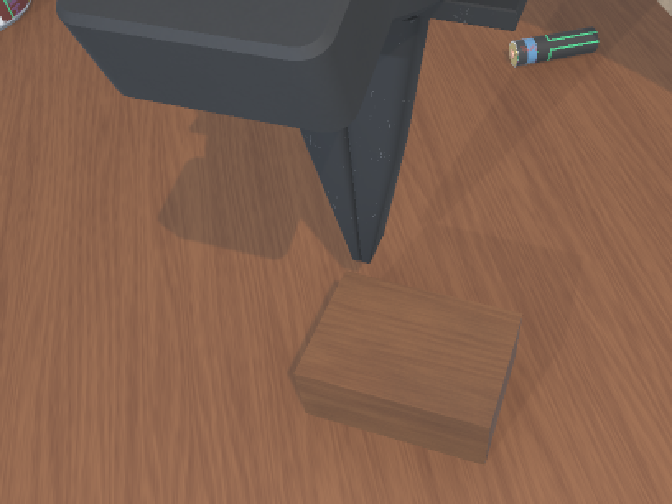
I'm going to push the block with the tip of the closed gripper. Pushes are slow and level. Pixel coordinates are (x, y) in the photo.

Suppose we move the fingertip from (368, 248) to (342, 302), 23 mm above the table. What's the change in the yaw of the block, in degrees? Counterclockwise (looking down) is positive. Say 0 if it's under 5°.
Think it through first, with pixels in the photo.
In the photo, it goes mostly down.
The center of mass is at (412, 364). Projected to the push's height, it's at (411, 351).
The push's line passes left of the center of mass.
Pushing down, left of the center of mass, turns it counterclockwise.
Answer: 20
